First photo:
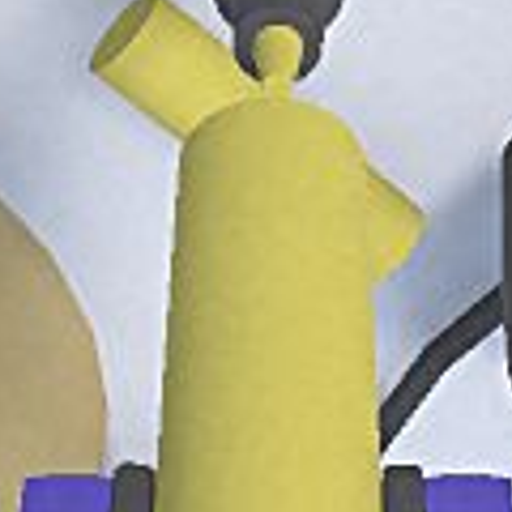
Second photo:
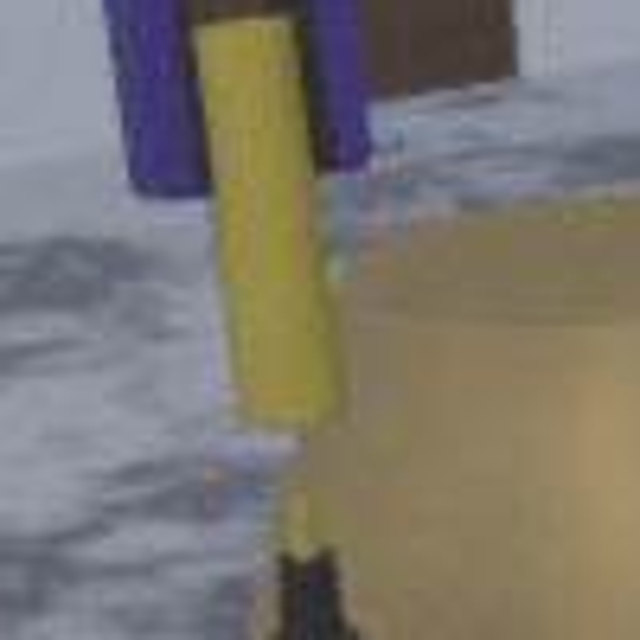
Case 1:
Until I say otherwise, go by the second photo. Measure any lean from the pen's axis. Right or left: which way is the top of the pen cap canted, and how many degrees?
Left, 3 degrees
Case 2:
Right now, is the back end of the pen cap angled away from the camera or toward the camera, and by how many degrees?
Away from the camera, 8 degrees
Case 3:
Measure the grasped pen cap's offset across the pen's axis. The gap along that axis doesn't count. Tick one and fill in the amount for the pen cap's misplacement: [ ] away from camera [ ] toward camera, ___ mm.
Away from camera, 0.6 mm
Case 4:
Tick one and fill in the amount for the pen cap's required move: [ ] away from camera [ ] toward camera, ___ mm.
Toward camera, 0.6 mm
